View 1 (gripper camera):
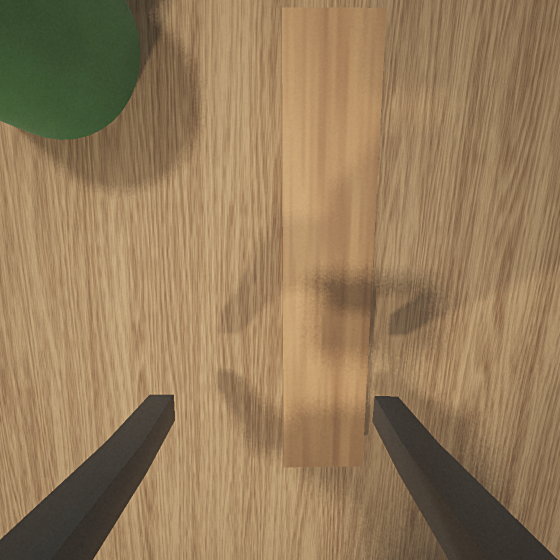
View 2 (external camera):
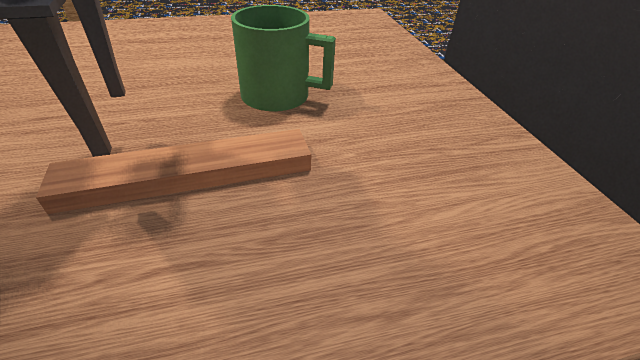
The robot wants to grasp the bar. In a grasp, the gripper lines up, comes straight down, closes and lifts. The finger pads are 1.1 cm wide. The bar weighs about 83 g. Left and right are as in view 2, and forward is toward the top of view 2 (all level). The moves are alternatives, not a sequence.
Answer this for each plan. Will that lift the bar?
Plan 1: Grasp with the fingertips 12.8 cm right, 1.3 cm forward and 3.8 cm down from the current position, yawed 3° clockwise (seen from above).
Yes
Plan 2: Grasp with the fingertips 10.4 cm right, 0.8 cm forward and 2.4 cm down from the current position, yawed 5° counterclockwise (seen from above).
No
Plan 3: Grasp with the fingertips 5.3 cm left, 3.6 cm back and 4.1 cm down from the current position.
No
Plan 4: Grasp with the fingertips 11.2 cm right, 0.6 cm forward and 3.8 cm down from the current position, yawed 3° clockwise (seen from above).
Yes
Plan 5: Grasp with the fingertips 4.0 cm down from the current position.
No
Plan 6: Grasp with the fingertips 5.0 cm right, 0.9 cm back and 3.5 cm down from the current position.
Yes
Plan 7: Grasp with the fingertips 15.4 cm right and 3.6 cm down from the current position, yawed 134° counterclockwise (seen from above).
No
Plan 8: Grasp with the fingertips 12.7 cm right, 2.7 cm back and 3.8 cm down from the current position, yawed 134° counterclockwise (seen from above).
No
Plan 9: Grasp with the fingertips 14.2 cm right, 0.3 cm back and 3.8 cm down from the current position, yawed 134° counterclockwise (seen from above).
No
